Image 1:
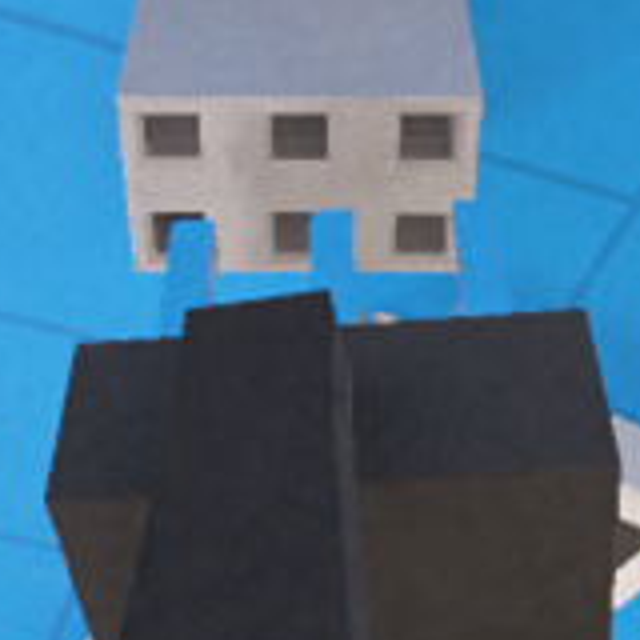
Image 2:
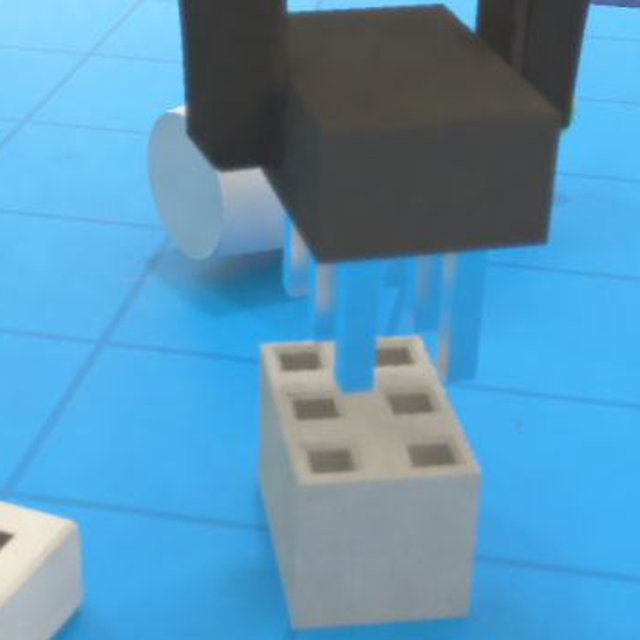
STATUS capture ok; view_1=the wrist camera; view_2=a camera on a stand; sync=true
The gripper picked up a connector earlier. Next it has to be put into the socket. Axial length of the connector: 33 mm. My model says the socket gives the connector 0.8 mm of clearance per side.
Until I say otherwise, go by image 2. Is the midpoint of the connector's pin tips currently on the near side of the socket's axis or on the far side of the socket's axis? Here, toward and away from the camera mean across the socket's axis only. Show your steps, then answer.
Image 2: leading end at (374, 329), socket at (363, 402)
Image 1: leading end at (339, 277), socket at (300, 191)
Let g be the gap along the axis, d the offset away from image 2's camera, and s the offset to the right in image 2
s ≈ 0.9 mm
In image 2 it looks 8.7 mm out along the axis: 0.86 g + 0.51 d = 8.7
In image 1 it looks 3.7 mm across the axis (right is positive): -0.98 d + 0.19 s = 3.7
Solving: g = 12.3 mm, d = -3.6 mm
Answer: near side
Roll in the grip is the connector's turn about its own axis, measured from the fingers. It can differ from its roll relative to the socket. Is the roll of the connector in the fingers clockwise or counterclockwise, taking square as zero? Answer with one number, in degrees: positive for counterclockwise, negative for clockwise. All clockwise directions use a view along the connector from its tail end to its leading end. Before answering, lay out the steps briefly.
Across its leading end, its midline runs from (310, 335) to (437, 323)
Square in the fingers, that would run from (312, 338) to (434, 320)
So it's rolled about 6° clockwise
Answer: -6
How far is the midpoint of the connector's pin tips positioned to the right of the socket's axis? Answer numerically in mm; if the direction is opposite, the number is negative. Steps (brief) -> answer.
Leading end at (374, 329), socket at (363, 402)
Gap along the axis ≈ 12.2 mm
Pushed straight in, it lands at (369, 417)
Its miss has a component of 6.9 px right
Scale that way ≈ 8.12 px/mm
Offset = 6.9 / 8.12 = 0.8 mm
Answer: 0.8
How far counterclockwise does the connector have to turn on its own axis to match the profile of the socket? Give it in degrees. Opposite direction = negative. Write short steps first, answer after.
Across its leading end, its midline runs from (310, 335) to (437, 323)
Matched to the socket, that would run from (309, 332) to (438, 326)
So it's rolled about 6° counterclockwise
Answer: -6
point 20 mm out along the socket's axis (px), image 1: (297, 340)
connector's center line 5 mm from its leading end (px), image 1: (340, 316)
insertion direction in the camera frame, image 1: [0.00, -0.59, 0.81]
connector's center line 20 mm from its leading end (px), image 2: (383, 171)
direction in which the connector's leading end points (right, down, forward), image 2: [-0.02, 0.85, 0.53]
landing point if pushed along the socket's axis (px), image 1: (338, 190)
